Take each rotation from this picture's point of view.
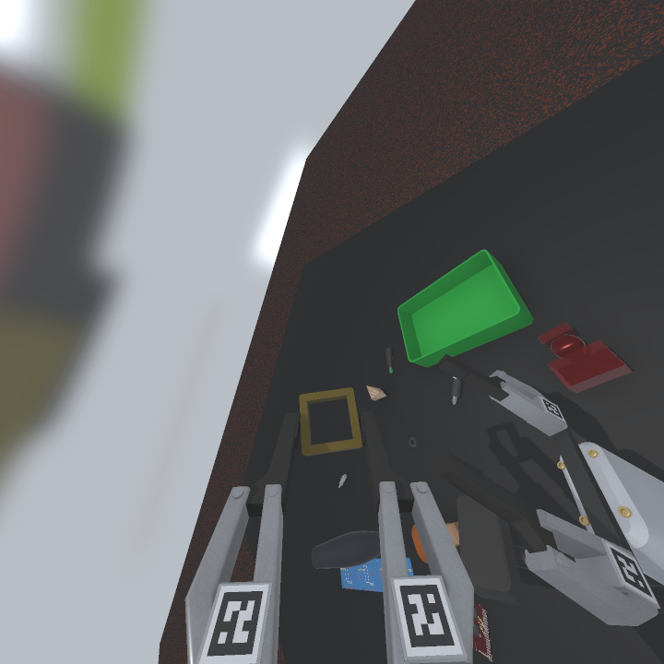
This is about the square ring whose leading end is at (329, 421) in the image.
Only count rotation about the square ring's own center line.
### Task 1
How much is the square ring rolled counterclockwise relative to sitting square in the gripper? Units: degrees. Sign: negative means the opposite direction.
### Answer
6.0
